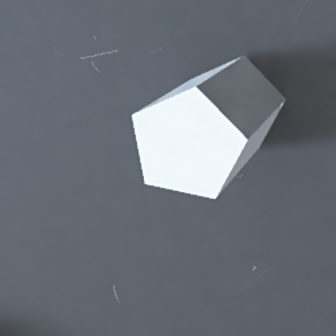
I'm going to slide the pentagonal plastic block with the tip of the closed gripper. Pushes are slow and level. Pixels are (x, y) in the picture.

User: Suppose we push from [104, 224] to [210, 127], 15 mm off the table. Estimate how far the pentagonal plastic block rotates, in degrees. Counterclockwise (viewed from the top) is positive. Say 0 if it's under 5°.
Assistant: 0
